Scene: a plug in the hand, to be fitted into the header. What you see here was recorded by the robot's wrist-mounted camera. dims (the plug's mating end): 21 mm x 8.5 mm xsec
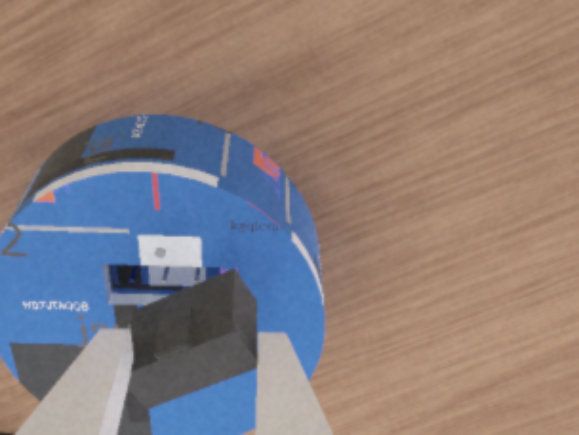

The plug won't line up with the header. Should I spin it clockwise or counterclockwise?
Spin it 28° clockwise.
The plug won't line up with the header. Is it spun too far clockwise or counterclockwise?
It's spun 28° too far counterclockwise.
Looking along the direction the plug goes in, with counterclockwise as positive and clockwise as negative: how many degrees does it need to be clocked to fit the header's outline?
-28°
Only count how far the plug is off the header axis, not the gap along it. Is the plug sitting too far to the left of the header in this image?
No
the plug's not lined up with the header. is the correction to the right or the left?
to the left
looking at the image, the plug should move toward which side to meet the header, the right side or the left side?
the left side
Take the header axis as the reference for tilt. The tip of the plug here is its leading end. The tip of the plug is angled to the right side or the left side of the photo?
It is angled to the left side.
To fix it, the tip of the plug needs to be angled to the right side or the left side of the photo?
It needs to be angled to the right side.
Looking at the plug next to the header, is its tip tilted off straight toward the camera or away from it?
Its tip is tilted off toward the camera.
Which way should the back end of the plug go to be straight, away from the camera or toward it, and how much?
Toward the camera, 5 degrees.
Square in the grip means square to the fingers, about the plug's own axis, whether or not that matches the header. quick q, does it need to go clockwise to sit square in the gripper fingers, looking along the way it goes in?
yes
